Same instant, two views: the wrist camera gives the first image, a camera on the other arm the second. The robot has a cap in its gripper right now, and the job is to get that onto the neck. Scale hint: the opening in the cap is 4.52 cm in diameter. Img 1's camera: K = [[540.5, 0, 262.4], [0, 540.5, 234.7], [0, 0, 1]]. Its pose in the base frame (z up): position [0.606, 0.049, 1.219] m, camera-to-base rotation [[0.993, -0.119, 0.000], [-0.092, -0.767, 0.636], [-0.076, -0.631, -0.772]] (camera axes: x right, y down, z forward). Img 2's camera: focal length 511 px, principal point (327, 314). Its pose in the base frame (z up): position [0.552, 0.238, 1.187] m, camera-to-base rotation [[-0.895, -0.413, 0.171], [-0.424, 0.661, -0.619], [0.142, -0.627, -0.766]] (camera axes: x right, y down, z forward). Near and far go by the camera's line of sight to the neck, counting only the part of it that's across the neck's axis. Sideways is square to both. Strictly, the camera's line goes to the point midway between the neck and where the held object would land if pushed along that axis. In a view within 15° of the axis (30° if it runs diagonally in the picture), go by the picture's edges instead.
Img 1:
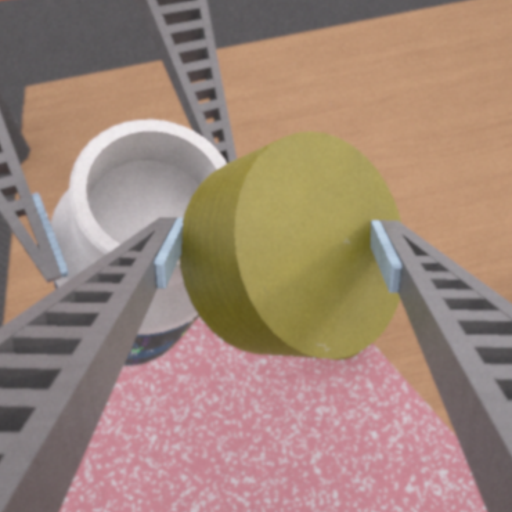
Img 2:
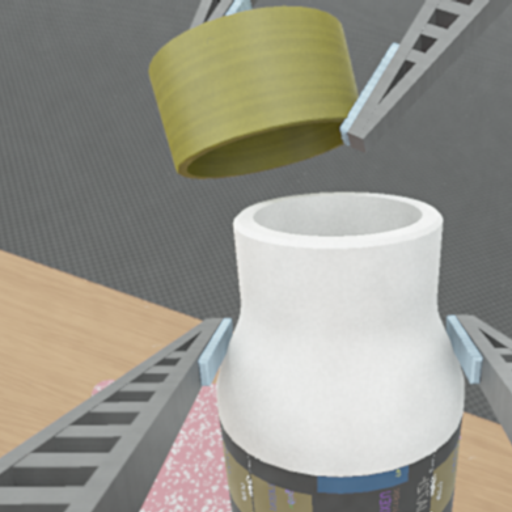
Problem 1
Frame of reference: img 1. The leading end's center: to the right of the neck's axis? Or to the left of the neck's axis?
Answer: right

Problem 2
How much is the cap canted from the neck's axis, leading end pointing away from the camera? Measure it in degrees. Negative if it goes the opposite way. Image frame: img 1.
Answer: +0.6

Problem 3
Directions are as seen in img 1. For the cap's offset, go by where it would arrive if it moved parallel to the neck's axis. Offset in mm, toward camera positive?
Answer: 6.0 mm

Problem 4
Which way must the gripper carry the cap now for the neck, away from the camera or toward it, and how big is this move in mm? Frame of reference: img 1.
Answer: Away from the camera, 6.0 mm.

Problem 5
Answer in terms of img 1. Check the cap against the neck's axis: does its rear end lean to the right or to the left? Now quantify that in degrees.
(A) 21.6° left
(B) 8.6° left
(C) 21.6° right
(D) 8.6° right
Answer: C

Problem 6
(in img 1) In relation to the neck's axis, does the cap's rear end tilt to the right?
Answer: yes
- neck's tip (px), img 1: (157, 190)
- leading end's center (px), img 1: (266, 254)
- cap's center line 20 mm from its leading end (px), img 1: (318, 244)
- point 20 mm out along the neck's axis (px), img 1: (166, 154)
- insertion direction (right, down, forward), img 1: [-0.28, 0.35, 0.90]
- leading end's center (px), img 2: (272, 152)
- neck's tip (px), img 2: (337, 213)
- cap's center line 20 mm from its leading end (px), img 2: (252, 74)
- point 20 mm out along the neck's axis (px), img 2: (336, 114)
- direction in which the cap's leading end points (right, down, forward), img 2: [0.25, 0.96, 0.13]
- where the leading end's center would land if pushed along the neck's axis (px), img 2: (274, 187)
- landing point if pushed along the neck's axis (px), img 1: (256, 265)

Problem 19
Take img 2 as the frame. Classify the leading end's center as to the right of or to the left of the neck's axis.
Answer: left

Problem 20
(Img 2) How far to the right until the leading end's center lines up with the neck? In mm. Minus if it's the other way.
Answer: +14.8
